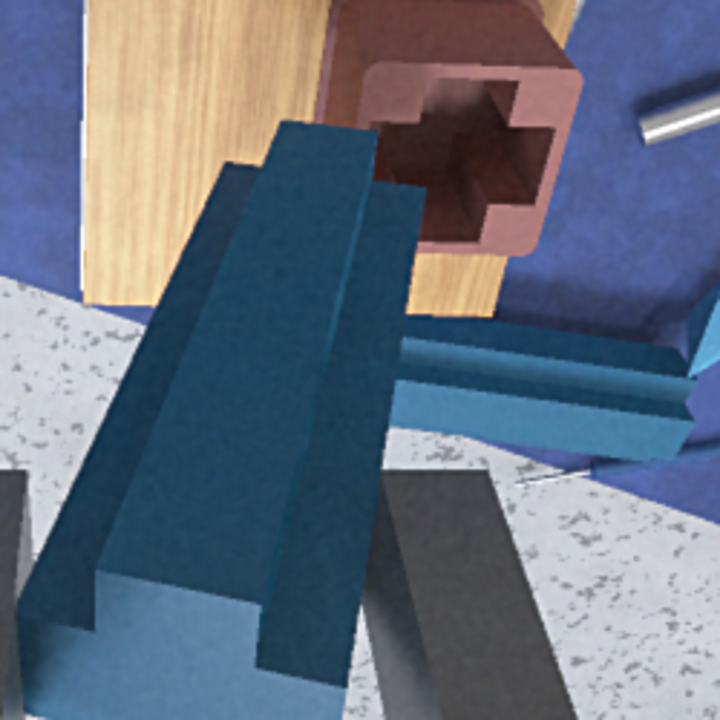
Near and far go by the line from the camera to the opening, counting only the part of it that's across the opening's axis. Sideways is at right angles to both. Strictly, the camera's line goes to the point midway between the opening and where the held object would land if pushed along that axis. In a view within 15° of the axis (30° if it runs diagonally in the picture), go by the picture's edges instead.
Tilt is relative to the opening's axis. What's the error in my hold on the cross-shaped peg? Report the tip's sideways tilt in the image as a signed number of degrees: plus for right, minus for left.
14°

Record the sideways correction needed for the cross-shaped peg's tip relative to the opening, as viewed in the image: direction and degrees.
Left, 14°

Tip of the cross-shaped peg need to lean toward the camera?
Yes

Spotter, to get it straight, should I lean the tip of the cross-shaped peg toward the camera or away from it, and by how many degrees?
Toward the camera, 7°

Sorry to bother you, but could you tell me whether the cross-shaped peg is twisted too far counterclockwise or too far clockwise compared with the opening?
Counterclockwise

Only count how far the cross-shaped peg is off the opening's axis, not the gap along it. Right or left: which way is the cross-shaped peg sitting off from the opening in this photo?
left

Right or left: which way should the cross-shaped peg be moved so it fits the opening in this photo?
right

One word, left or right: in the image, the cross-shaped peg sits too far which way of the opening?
left

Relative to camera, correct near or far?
Far

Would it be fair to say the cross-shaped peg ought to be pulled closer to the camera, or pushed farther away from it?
pushed

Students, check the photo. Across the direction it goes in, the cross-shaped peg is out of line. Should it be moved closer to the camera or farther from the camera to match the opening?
Farther
